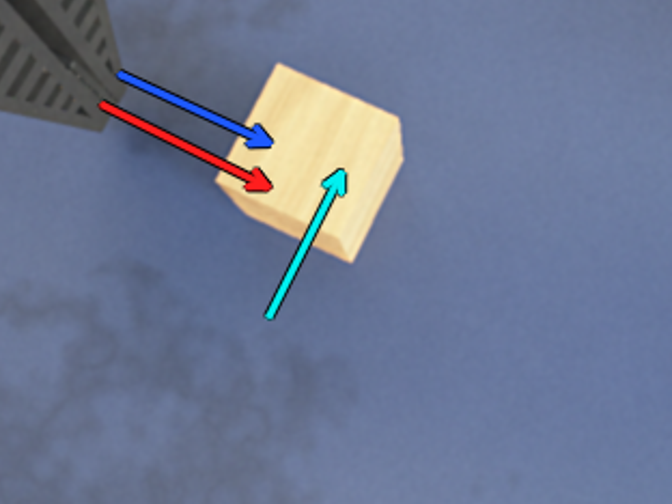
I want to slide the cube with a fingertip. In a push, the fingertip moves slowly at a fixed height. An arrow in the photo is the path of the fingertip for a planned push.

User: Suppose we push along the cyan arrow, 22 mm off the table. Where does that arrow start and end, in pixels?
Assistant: From [269, 316] to [341, 173]

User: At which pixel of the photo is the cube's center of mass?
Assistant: [316, 169]

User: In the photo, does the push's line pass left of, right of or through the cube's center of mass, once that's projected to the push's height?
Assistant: Right of it

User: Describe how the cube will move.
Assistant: It slides, and turns counterclockwise by about 25° (seen from above).
